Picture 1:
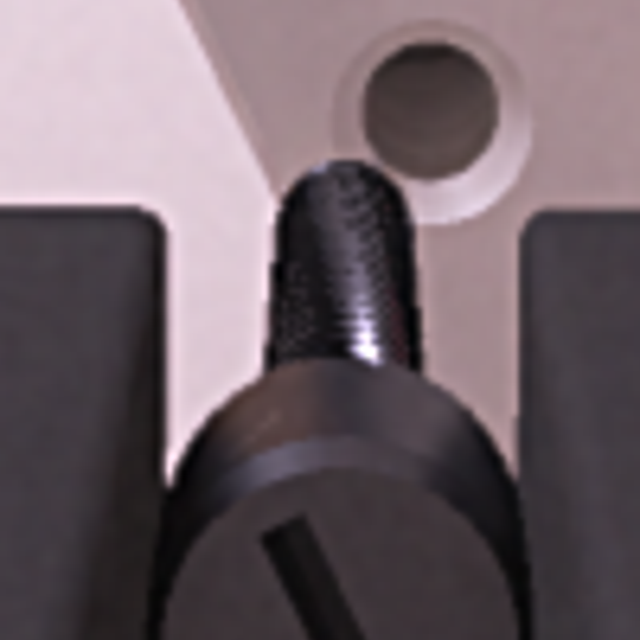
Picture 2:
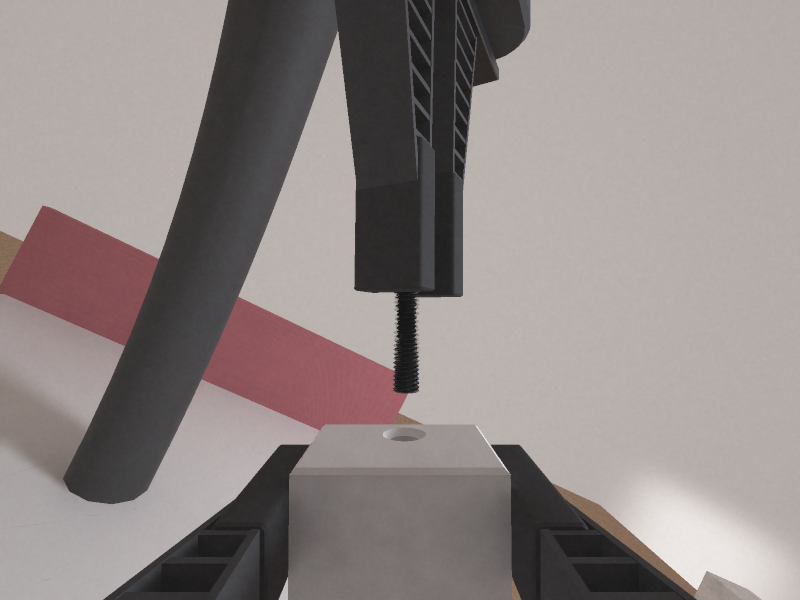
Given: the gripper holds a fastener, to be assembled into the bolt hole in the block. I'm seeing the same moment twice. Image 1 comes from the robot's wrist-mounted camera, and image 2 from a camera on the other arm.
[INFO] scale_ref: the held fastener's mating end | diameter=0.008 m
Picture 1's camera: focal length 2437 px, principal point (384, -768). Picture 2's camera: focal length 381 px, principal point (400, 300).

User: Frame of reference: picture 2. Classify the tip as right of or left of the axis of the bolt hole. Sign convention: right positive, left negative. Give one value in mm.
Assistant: 0.4
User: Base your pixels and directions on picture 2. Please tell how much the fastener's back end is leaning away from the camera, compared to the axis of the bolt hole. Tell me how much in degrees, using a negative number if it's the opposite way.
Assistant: 1
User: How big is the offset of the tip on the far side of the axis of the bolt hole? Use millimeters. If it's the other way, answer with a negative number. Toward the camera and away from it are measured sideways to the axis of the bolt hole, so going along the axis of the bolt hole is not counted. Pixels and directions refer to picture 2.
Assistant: 5.7
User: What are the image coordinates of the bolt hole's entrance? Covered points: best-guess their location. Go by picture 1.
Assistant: (431, 121)
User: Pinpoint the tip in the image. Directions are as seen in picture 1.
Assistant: (344, 227)
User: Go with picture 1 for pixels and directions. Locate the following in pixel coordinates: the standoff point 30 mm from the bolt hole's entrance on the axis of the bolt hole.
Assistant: (462, 343)
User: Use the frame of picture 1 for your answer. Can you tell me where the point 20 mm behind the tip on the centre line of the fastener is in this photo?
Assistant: (342, 394)
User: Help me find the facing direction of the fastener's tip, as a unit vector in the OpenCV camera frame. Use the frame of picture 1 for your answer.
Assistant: [-0.01, 0.02, 1.00]
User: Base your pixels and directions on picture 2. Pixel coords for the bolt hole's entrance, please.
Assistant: (404, 434)
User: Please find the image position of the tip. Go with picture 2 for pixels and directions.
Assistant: (406, 391)
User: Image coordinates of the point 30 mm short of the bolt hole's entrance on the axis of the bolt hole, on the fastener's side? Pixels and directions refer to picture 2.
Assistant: (404, 326)
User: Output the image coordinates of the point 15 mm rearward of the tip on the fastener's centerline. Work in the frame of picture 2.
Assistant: (406, 340)
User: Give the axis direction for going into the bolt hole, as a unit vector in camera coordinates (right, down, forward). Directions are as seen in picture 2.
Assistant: [0.00, 1.00, -0.04]
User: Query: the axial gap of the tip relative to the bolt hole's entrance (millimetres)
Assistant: 10.7
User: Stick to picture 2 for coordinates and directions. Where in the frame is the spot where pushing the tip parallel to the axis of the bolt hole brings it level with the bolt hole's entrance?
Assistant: (406, 428)
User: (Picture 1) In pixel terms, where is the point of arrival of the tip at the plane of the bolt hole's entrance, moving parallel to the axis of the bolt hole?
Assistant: (342, 156)
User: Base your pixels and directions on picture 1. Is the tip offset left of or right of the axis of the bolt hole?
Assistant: left
